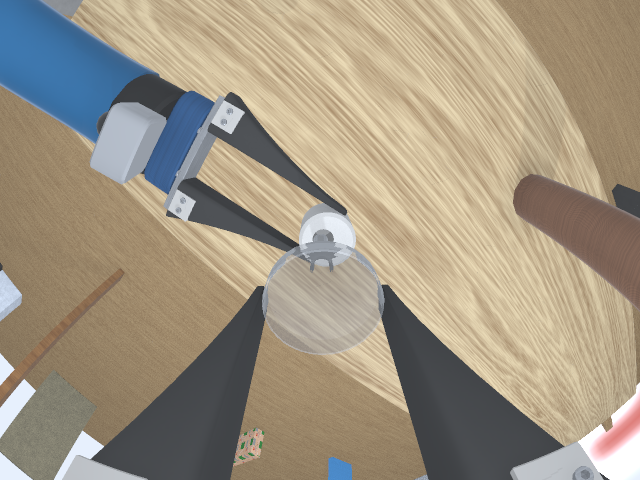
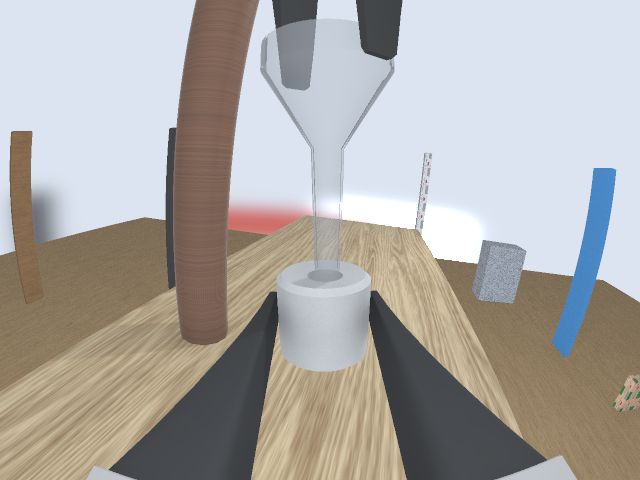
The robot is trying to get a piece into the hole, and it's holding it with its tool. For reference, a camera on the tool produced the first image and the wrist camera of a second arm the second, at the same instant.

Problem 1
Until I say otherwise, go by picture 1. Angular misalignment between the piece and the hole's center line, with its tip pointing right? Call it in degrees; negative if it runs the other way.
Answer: 0
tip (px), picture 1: (320, 240)
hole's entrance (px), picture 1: (323, 239)
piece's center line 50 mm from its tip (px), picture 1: (321, 272)
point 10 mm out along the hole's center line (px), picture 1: (323, 244)
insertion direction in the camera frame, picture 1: [-0.02, -0.30, 0.95]
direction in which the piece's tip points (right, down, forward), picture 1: [-0.02, -0.30, 0.95]
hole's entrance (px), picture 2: (325, 275)
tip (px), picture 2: (327, 269)
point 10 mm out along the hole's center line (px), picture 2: (325, 250)
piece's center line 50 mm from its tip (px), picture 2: (327, 134)
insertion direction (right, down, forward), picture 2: [0.00, 0.97, 0.23]
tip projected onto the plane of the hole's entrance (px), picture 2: (327, 276)
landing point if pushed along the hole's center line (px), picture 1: (320, 239)
